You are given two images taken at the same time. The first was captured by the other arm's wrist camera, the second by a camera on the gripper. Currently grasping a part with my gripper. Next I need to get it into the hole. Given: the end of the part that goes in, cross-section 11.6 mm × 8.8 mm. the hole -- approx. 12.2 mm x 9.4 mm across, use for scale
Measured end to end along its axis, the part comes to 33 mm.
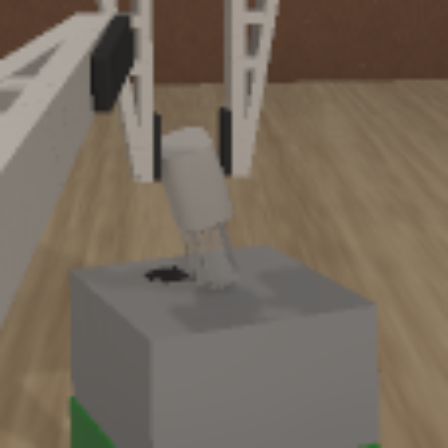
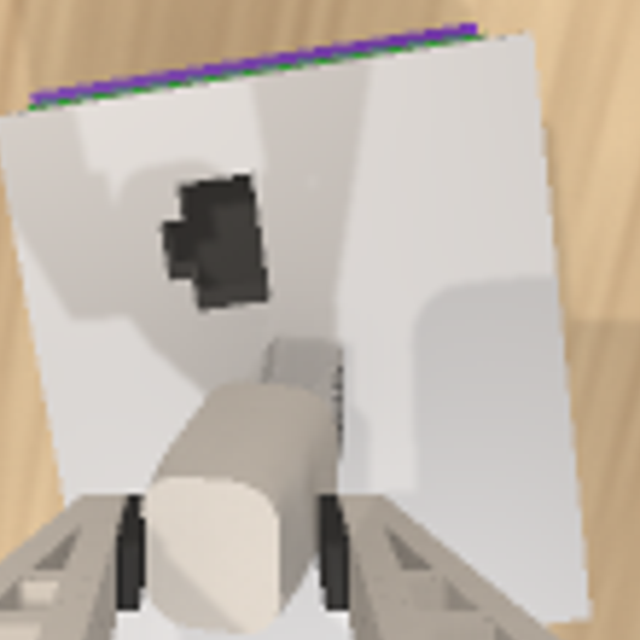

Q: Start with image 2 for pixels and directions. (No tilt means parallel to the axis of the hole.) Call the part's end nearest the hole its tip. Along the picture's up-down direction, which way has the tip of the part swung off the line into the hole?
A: Upward
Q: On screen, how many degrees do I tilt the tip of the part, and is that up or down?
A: 11°, down
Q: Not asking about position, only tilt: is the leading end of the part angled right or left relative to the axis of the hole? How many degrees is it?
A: Right, 16°
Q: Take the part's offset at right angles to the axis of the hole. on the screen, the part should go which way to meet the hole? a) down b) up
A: b
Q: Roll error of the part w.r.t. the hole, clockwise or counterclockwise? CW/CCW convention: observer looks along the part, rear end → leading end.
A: Clockwise
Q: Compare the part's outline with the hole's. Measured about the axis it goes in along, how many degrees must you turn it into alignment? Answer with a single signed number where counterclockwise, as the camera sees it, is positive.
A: +9 degrees
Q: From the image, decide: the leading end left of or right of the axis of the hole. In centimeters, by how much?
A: Right, 0.83 cm
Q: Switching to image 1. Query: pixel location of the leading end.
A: [219, 274]
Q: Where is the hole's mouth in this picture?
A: [170, 274]
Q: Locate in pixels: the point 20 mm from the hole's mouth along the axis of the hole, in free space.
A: [169, 188]
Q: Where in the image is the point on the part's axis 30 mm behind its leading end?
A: [186, 154]
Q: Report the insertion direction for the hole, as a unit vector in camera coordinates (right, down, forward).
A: [0.01, 1.00, 0.07]
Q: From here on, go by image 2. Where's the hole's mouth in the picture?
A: [224, 243]
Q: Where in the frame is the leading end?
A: [311, 393]
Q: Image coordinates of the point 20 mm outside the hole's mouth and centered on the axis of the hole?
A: [223, 269]
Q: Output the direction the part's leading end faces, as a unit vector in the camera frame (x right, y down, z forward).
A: [0.28, -0.43, 0.86]
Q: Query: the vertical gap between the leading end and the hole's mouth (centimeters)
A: 0.30 cm
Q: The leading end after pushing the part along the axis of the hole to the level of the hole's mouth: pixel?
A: [309, 387]
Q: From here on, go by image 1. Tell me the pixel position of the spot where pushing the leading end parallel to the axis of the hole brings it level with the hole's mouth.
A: [219, 287]
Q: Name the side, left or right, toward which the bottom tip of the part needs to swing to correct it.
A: left
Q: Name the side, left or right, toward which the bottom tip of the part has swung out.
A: right
